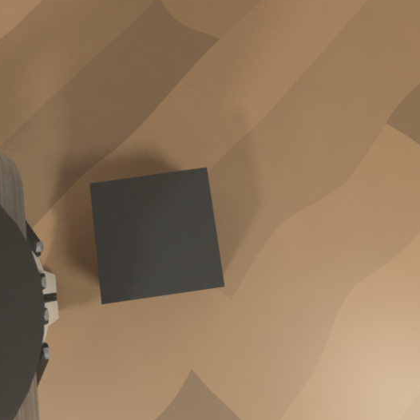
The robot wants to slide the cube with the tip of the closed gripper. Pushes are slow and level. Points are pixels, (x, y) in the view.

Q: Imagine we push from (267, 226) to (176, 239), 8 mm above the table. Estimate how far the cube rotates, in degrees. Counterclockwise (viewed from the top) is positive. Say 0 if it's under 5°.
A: 0

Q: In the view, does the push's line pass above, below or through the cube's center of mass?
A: Through it

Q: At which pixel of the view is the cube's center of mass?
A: (160, 238)

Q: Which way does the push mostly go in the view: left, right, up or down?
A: left
